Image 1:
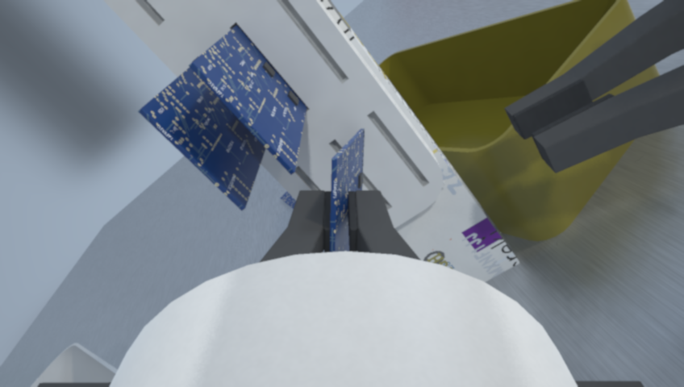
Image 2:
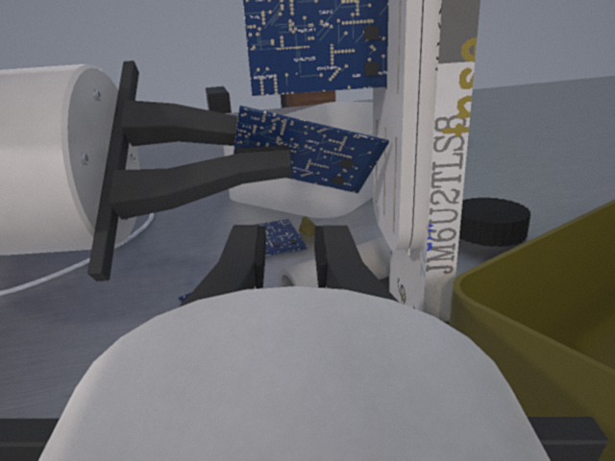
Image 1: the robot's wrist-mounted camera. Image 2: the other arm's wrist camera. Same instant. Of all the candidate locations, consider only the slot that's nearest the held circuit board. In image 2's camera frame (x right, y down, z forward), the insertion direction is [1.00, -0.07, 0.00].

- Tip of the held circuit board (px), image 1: (360, 176)
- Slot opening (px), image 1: (361, 176)
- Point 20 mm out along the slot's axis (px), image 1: (364, 198)
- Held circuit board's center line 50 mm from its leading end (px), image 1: (341, 212)
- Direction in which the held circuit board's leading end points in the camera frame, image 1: [0.17, -0.27, 0.95]
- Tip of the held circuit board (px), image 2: (372, 169)
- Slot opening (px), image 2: (384, 173)
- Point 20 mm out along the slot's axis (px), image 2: (342, 176)
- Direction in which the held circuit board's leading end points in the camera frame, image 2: [0.97, 0.20, 0.11]
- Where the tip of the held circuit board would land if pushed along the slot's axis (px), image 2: (385, 168)
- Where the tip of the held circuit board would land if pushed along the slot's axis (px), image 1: (360, 170)

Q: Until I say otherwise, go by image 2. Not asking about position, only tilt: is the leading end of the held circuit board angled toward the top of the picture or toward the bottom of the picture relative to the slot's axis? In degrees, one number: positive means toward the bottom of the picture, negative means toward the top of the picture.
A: 16

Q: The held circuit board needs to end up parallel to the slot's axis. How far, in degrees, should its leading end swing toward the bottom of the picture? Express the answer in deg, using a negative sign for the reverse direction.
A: -16

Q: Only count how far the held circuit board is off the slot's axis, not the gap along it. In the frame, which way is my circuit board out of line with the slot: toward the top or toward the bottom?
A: top

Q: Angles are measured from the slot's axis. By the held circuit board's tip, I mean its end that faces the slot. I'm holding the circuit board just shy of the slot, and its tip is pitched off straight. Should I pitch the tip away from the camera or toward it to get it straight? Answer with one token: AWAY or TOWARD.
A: TOWARD

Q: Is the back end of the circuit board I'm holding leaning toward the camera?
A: Yes.

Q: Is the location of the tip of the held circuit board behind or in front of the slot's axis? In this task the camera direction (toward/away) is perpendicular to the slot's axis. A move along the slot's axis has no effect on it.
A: In front

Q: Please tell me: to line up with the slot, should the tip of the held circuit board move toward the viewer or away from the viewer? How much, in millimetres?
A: Away, 2 mm

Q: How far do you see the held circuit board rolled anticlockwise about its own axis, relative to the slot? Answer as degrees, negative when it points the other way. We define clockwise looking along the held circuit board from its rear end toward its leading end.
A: -38

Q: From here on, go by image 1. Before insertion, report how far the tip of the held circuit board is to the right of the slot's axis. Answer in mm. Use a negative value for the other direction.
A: 0
